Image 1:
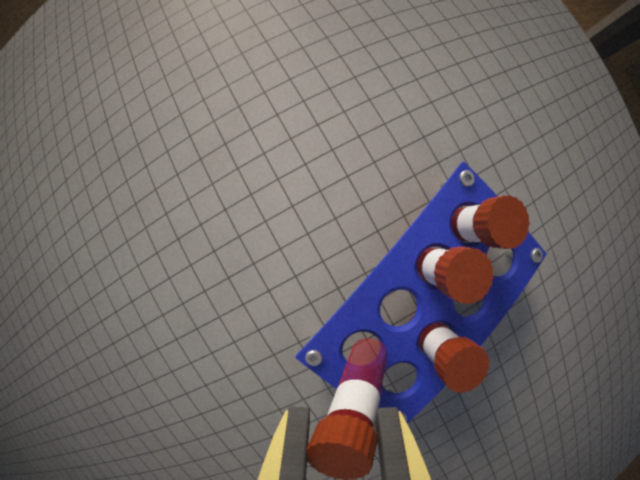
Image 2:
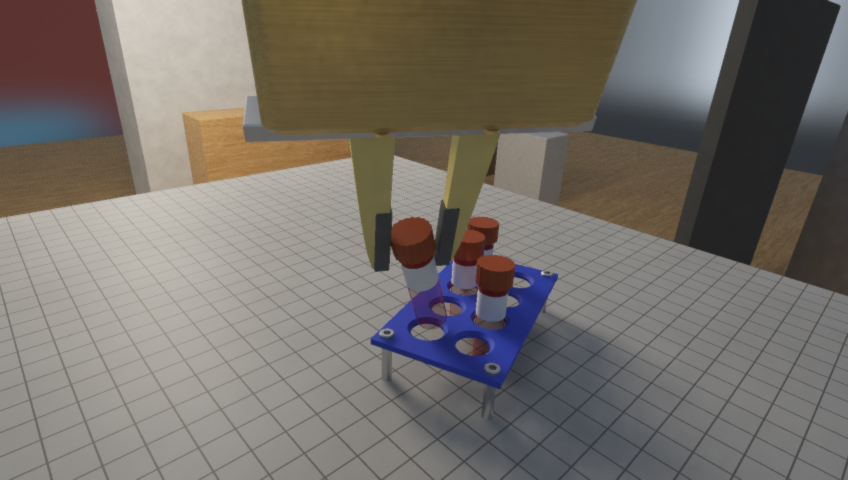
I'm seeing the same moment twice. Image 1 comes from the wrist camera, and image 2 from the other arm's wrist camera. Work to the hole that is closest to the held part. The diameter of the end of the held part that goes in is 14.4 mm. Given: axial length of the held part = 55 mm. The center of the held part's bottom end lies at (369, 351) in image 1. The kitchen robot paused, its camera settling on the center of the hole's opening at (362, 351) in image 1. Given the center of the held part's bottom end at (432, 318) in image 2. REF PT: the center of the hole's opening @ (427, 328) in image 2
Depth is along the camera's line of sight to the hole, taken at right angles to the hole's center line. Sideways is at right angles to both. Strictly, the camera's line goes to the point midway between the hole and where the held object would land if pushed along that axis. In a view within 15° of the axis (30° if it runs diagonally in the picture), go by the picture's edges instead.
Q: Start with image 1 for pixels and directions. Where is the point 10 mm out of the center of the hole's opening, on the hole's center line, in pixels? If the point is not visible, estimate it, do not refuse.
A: (365, 360)

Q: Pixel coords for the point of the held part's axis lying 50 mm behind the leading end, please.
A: (342, 449)

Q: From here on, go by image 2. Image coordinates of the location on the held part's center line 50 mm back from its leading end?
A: (412, 239)

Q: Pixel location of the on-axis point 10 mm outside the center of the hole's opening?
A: (428, 310)

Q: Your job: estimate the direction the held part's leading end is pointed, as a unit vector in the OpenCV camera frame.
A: [0.18, 0.75, 0.64]

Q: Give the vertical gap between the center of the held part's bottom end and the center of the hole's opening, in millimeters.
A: 4 mm

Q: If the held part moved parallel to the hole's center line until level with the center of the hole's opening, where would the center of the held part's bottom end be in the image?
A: (431, 326)

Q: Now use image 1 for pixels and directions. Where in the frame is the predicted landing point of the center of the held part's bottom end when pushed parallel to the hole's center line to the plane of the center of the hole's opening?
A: (368, 348)

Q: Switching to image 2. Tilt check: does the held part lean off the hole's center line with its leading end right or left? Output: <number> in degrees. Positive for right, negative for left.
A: 11

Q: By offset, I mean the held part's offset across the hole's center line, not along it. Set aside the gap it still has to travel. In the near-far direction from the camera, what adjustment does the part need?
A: Move it nearer the camera.

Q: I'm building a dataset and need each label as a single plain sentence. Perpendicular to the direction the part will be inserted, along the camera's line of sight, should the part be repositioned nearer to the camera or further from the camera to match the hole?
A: It should be repositioned nearer to the camera.

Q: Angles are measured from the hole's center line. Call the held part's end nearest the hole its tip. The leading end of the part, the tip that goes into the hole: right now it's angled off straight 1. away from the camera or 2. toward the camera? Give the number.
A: 1

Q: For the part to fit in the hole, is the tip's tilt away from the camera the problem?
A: Yes

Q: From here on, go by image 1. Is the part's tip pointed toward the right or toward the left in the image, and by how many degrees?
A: Toward the right, 20°

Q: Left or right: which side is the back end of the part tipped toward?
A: Left
